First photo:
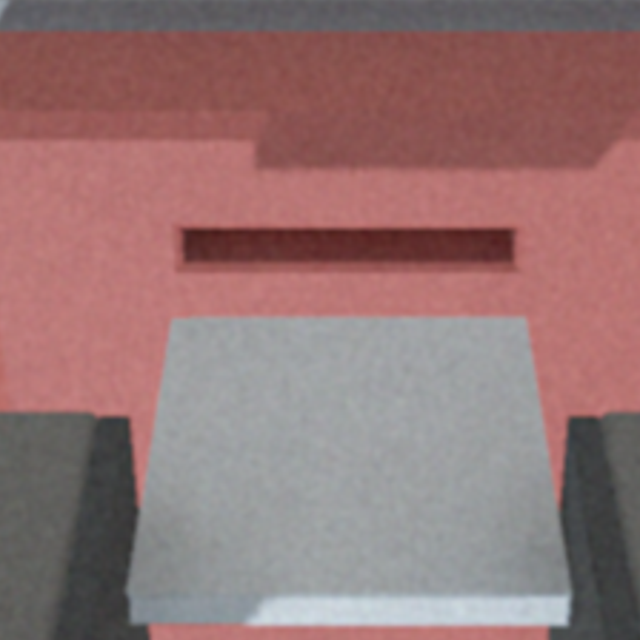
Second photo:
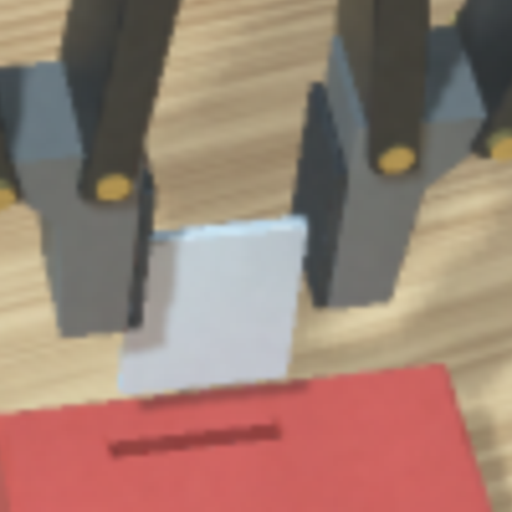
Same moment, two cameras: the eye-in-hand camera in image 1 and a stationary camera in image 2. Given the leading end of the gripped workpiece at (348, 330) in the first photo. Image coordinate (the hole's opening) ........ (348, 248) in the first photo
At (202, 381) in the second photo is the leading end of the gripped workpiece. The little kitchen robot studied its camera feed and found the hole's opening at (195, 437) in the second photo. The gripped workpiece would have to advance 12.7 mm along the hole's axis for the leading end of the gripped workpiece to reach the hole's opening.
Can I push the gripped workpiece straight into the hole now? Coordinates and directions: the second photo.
Yes. It's lined up and straight, so slide it straight in.
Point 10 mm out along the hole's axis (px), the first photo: (348, 311)
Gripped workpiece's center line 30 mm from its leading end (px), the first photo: (349, 588)
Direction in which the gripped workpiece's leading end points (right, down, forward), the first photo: [0.00, -0.61, 0.79]
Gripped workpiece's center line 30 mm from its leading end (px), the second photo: (219, 239)
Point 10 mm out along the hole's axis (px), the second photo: (200, 393)
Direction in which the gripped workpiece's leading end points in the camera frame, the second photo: [-0.11, 0.72, 0.68]
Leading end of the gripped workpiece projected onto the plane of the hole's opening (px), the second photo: (195, 437)
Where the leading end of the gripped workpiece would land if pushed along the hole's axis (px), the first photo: (348, 248)

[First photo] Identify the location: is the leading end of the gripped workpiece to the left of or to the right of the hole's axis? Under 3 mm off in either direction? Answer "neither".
neither
